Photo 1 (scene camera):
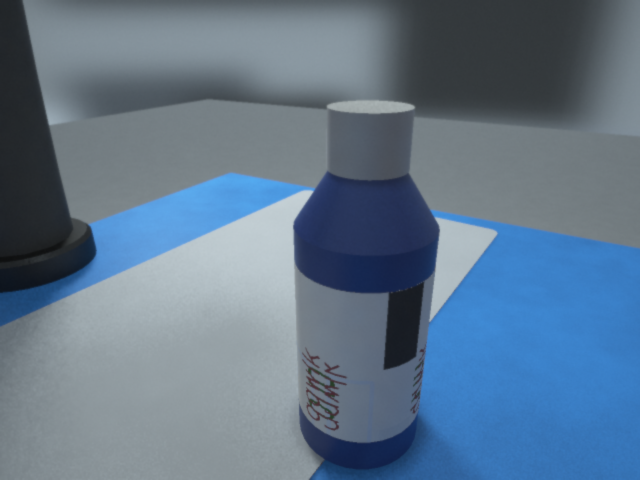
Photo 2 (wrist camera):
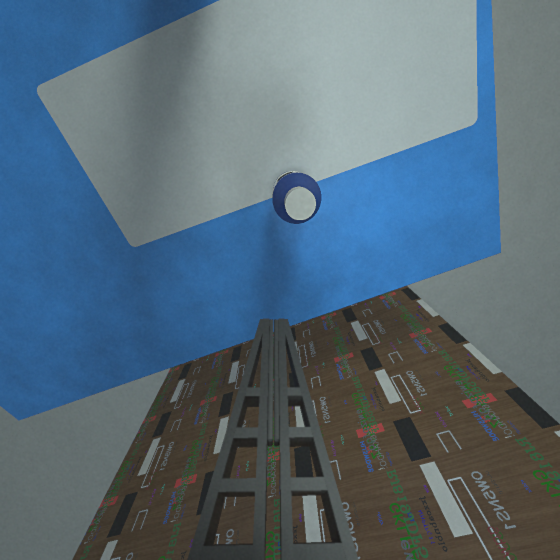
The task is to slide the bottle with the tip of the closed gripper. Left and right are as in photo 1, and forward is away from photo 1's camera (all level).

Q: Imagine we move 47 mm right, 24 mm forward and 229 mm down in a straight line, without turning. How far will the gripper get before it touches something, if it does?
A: All the way
